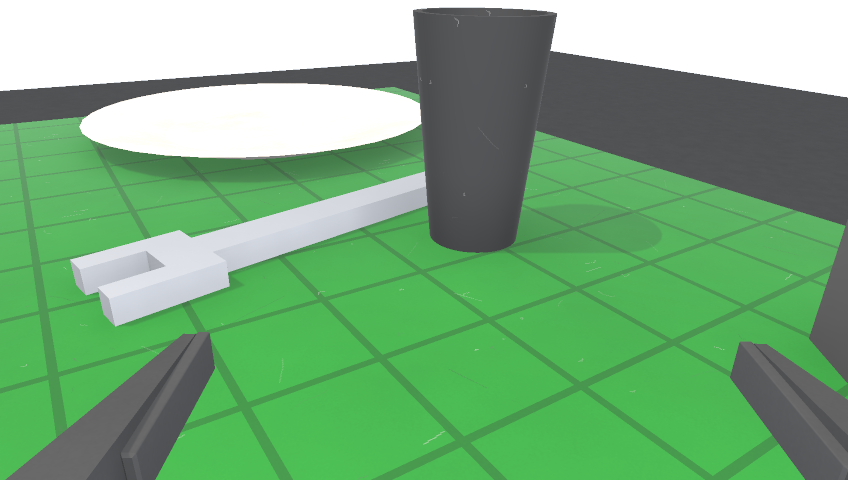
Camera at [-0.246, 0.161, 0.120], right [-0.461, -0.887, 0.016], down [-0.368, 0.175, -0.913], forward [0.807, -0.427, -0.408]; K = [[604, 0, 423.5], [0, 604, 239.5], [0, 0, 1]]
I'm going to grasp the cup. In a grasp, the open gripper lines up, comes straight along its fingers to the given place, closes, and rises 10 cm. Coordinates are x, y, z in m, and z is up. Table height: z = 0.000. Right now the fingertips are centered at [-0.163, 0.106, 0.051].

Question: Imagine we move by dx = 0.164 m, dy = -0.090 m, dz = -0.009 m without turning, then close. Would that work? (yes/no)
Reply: yes

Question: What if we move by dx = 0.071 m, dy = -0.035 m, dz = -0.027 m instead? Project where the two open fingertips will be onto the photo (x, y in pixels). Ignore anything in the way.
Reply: [293, 282] and [598, 287]

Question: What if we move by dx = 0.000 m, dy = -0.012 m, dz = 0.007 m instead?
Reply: [269, 306] and [780, 315]

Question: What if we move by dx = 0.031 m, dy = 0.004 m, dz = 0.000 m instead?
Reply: [172, 285] and [605, 292]

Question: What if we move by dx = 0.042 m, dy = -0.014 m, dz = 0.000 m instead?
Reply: [239, 254] and [629, 261]
